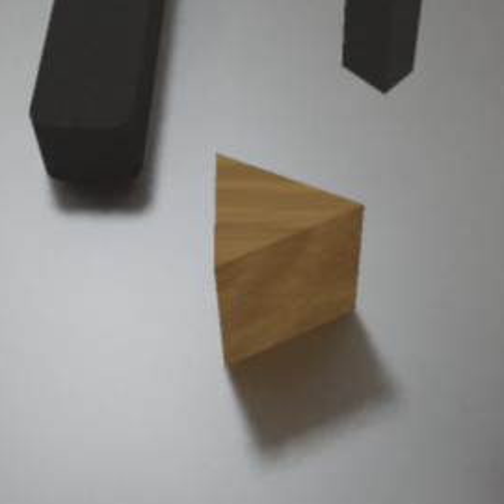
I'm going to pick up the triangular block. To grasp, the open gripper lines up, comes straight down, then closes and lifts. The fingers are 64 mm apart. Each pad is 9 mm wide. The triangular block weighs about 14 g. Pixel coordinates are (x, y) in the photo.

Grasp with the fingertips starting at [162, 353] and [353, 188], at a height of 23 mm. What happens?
It's held firmly, and lifts cleanly.
